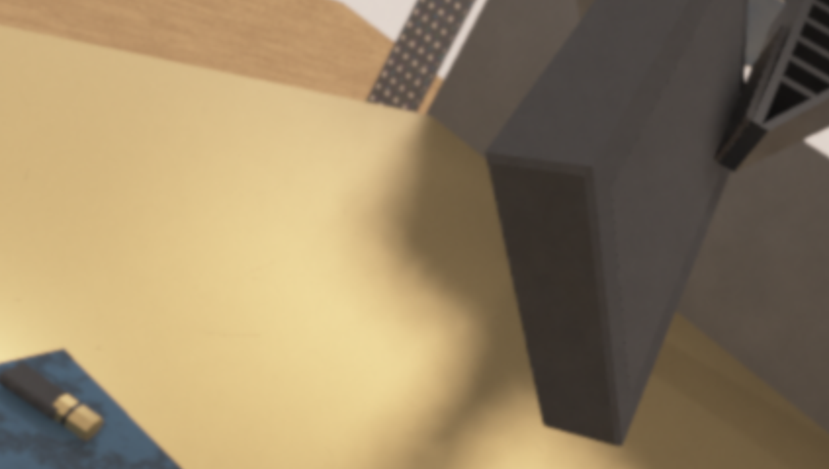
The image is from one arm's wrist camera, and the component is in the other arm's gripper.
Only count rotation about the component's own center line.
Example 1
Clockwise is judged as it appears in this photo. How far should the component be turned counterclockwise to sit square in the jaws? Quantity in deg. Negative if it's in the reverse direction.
-29
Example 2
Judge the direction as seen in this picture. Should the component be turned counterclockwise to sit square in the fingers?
no
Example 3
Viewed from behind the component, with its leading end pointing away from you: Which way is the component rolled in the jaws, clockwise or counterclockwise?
clockwise
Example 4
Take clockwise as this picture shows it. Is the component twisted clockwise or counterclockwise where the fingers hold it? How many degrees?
29° counterclockwise
